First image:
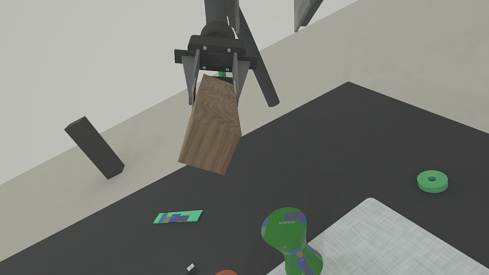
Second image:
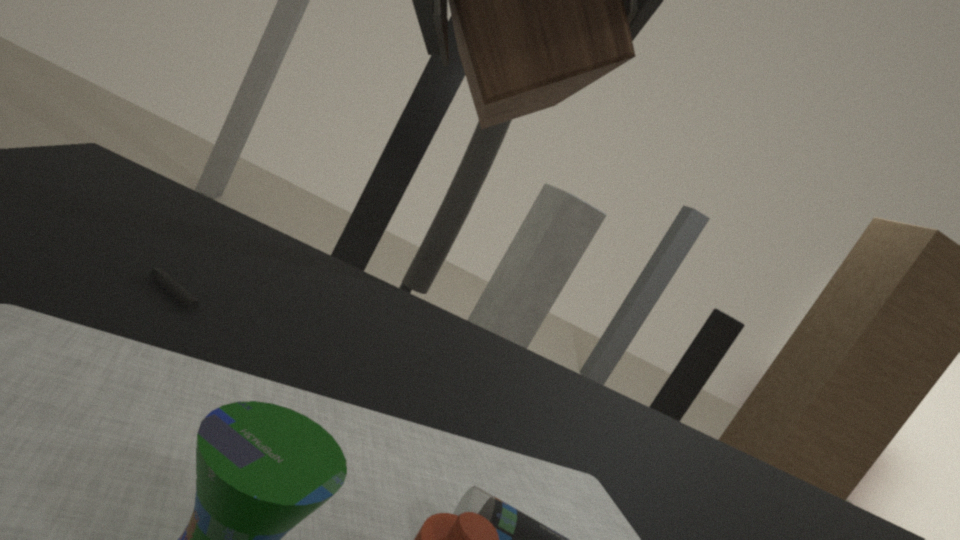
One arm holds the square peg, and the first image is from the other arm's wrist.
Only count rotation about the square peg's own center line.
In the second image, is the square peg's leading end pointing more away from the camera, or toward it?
Away
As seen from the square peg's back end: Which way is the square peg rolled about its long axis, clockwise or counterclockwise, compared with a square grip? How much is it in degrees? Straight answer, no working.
Counterclockwise, 16°
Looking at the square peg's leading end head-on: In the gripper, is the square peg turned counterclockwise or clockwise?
Clockwise
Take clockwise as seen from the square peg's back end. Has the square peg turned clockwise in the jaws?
No
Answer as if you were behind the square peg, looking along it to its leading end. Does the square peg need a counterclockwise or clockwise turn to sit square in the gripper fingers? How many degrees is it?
Clockwise, 16°
